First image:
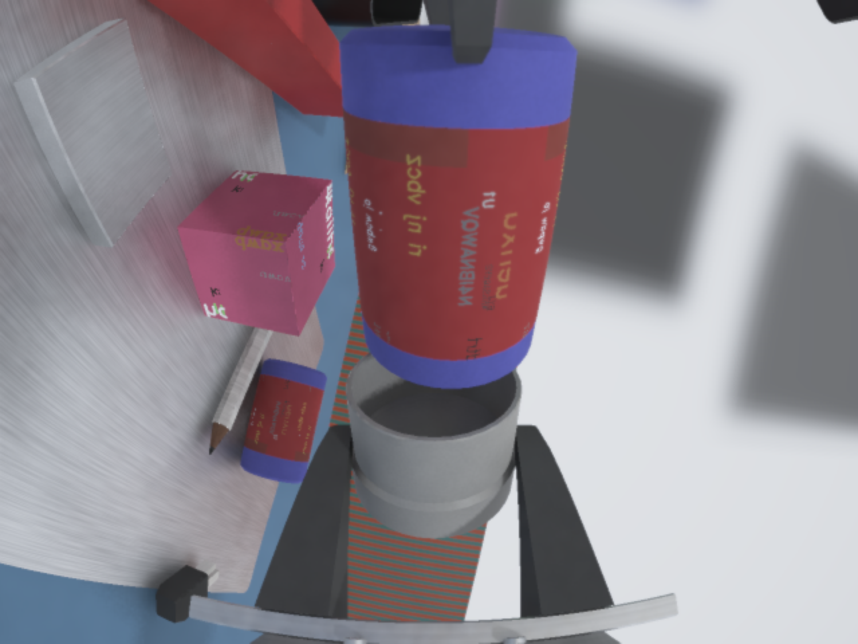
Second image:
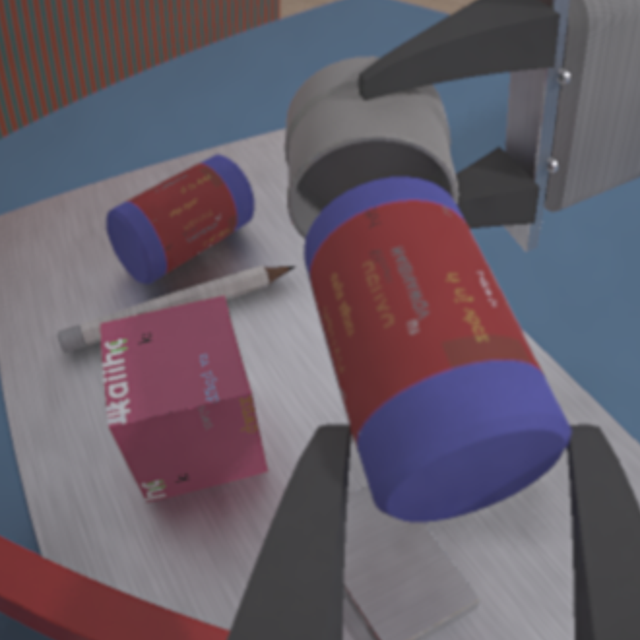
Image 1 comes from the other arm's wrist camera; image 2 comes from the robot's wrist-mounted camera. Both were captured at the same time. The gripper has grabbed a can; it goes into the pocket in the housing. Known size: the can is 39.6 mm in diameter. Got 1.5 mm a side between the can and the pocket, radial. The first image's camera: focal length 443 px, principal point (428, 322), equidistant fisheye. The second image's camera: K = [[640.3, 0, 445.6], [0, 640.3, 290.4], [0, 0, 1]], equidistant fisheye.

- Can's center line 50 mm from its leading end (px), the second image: (448, 408)
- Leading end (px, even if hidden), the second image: (381, 236)
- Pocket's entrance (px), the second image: (373, 204)
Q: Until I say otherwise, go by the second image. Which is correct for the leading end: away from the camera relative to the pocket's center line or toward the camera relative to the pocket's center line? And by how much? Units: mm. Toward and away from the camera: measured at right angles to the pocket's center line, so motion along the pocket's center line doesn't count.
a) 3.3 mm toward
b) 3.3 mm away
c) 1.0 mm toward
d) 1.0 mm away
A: a
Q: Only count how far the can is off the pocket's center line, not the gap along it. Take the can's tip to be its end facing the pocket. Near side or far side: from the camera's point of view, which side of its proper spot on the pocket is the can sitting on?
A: Near side
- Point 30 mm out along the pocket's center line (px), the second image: (382, 292)
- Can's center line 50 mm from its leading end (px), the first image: (456, 118)
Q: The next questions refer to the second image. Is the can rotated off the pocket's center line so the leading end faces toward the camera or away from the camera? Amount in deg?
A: Away, 0.4°
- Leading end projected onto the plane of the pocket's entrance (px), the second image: (376, 195)
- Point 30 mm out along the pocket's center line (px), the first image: (434, 271)
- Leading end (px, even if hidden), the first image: (448, 331)
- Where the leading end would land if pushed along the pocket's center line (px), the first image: (446, 382)
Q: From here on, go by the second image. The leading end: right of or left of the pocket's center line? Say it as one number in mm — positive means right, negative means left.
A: +1.2
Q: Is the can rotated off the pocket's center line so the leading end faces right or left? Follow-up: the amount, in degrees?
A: Left, 10.7°
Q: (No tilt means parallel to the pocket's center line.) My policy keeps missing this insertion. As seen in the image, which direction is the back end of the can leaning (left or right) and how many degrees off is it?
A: Right, 10.7 degrees
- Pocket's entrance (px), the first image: (434, 380)
